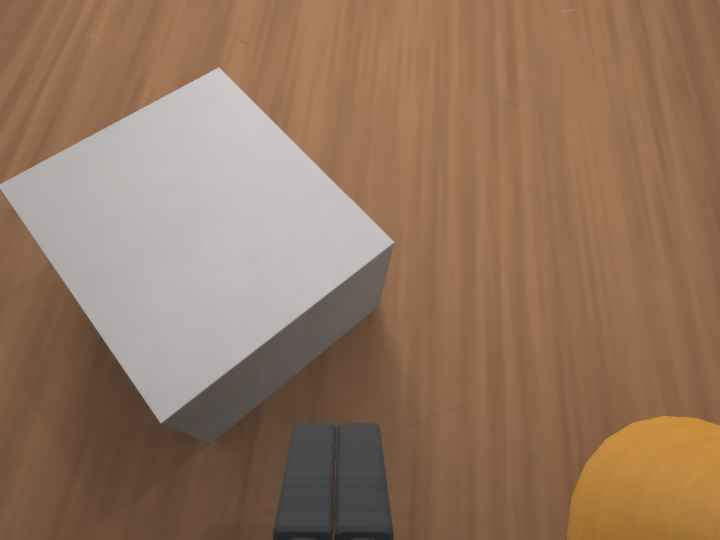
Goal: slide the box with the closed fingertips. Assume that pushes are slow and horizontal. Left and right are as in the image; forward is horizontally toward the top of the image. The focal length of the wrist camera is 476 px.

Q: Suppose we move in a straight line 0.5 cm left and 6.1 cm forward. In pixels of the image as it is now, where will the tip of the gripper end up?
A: (321, 217)

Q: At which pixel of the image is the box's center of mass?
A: (215, 253)

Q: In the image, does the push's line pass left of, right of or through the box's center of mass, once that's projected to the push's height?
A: Right of it

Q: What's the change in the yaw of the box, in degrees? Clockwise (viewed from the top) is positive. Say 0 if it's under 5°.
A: -32

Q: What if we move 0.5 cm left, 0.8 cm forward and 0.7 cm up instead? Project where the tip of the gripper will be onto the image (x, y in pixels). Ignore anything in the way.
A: (307, 432)
